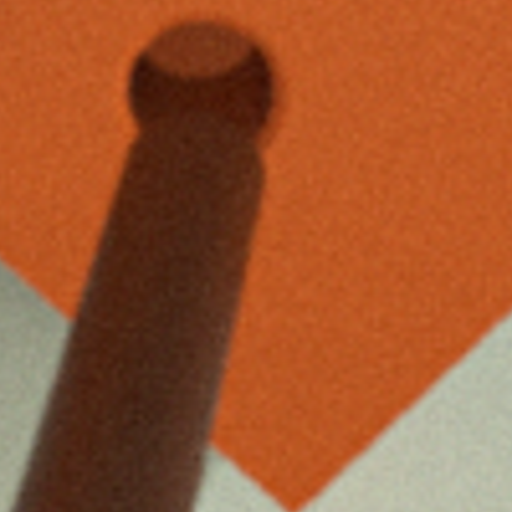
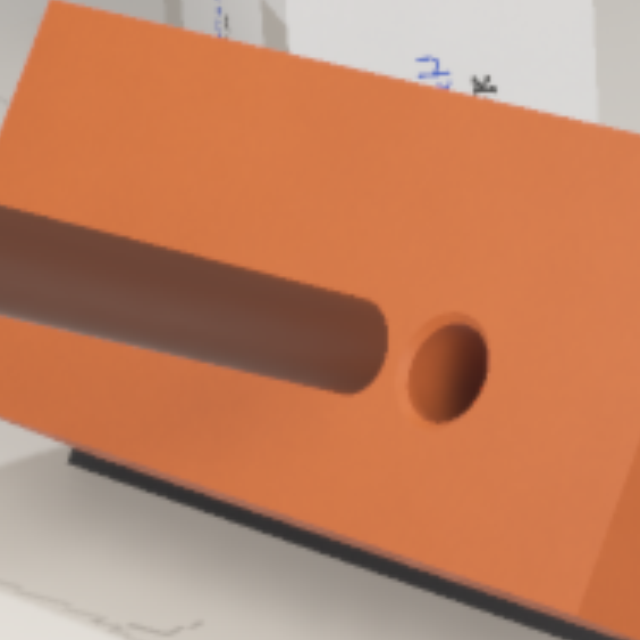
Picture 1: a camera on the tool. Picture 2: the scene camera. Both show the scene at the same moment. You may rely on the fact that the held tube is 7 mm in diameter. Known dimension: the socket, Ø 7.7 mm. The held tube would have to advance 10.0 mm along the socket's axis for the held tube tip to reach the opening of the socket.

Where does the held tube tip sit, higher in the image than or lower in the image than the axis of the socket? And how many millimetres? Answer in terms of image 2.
lower, 1 mm

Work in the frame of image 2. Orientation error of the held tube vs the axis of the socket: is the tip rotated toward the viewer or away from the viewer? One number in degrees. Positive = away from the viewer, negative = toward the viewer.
-1.0

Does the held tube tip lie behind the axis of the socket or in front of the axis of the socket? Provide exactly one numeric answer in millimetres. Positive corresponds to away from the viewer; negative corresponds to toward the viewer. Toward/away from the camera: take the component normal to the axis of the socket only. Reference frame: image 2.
-1

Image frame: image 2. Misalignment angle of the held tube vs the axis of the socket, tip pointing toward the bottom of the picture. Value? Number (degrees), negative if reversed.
-7.6

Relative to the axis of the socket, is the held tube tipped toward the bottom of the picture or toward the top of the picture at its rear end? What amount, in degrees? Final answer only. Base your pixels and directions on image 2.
down, 7.6 degrees
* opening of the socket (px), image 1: (200, 96)
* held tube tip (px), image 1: (194, 176)
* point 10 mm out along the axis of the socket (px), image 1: (202, 155)
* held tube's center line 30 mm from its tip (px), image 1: (119, 454)
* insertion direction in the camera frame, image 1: [0.00, -0.38, 0.92]
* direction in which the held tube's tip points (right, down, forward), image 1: [0.11, -0.45, 0.89]
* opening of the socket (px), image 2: (442, 370)
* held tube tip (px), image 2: (353, 346)
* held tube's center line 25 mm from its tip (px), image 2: (88, 281)
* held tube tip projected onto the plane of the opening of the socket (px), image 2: (441, 386)
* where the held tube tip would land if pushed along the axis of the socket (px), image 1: (192, 117)

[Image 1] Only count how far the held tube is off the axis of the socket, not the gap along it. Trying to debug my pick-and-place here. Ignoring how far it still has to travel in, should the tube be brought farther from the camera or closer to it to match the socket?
Closer
